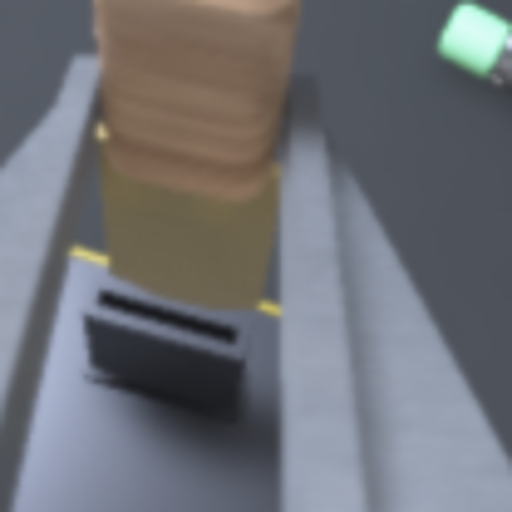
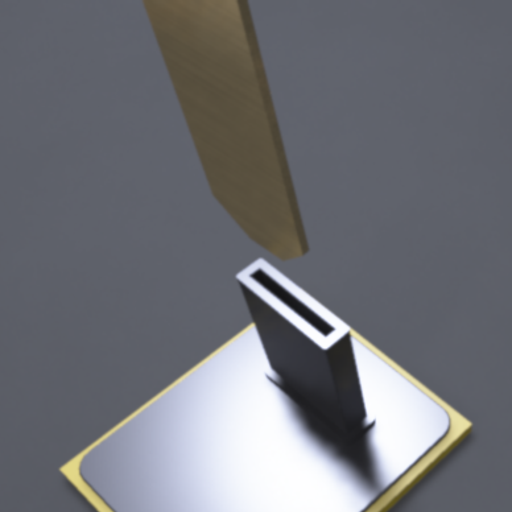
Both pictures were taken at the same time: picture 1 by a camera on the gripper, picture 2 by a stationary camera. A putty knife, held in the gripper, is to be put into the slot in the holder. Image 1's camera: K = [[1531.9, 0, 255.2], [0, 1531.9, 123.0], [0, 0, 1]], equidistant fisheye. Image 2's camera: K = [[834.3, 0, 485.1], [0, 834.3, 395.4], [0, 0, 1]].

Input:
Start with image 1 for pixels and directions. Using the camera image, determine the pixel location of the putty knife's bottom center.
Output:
[184, 301]
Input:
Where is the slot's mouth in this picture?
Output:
[167, 317]
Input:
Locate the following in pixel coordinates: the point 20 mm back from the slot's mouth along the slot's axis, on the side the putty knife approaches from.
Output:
[167, 283]
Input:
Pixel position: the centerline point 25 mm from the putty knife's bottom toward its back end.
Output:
[186, 253]
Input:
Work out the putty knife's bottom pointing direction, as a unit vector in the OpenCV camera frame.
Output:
[-0.06, 0.42, 0.90]
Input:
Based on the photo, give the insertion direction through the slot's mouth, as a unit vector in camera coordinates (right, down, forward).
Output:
[-0.06, 0.42, 0.90]
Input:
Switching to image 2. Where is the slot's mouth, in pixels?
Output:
[291, 301]
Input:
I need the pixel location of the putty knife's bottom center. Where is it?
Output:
[268, 248]
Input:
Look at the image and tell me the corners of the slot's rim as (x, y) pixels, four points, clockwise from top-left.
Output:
[248, 275], [259, 267], [337, 329], [325, 338]
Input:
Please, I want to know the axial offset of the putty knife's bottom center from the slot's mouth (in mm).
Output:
26 mm
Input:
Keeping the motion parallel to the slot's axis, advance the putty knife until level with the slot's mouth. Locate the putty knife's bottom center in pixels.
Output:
[290, 321]
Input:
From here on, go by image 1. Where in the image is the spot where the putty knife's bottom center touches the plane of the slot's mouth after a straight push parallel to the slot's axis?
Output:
[182, 343]
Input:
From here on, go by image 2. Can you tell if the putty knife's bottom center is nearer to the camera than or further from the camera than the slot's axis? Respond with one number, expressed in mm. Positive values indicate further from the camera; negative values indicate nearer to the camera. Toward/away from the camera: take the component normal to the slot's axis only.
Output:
-6
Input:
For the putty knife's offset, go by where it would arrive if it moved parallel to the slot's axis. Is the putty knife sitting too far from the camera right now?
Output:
No
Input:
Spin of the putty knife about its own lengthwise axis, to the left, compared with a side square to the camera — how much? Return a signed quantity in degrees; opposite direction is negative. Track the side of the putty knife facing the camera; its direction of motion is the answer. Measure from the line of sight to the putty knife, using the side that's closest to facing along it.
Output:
-31.0
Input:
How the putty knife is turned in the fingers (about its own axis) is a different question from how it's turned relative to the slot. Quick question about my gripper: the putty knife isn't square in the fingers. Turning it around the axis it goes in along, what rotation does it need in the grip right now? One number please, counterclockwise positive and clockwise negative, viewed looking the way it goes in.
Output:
8.8°
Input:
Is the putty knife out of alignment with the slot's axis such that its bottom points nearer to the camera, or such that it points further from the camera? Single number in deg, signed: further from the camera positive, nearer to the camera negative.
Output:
0.0
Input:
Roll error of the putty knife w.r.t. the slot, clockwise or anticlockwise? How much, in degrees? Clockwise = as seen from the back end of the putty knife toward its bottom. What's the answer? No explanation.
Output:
anticlockwise, 3.4°
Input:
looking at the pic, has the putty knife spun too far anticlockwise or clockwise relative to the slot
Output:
anticlockwise
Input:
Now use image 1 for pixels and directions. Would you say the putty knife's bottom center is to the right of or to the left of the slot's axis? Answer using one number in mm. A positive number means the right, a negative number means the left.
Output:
3
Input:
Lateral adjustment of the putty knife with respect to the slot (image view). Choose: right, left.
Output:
Left
